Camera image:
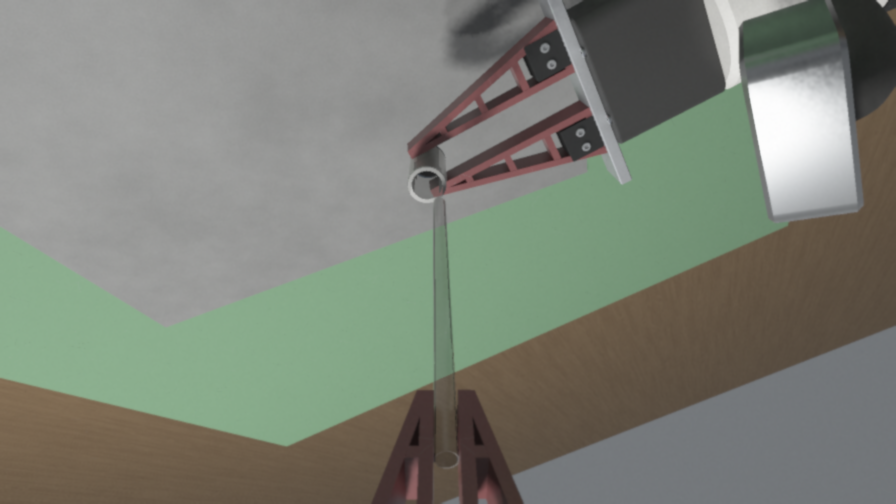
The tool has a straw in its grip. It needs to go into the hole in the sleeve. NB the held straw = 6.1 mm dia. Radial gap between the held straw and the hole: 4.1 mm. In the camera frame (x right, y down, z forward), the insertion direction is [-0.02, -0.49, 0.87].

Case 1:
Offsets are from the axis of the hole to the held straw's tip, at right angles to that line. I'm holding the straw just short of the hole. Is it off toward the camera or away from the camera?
It's off away from the camera.

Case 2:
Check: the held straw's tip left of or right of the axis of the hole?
Right

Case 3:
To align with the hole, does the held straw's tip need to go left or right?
Left

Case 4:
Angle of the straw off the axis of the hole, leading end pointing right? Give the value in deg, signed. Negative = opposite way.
-0.4

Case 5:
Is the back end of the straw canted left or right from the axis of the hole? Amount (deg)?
Right, 0.4 deg

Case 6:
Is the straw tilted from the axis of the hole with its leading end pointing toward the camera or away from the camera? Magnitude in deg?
Away, 0.2 deg
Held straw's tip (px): [439, 203]
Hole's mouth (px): [426, 185]
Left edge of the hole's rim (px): [411, 184]
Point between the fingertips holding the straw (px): [445, 409]
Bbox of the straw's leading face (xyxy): [432, 197, 445, 209]
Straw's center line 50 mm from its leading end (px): [440, 255]
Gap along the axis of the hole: 0.2 mm
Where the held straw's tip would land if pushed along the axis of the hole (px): [439, 203]
